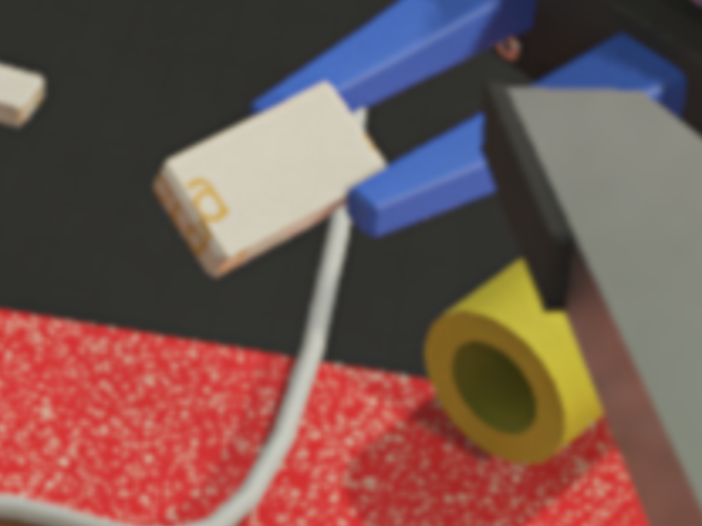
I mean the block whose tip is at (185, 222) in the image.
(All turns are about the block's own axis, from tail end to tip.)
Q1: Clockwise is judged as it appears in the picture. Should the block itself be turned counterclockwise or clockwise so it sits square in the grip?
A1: Counterclockwise

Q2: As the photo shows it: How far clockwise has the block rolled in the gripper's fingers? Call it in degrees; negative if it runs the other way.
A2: 29

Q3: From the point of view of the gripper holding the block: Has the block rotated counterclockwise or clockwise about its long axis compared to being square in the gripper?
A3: Counterclockwise

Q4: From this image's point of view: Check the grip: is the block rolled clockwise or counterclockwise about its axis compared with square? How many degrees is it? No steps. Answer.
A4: 29° clockwise
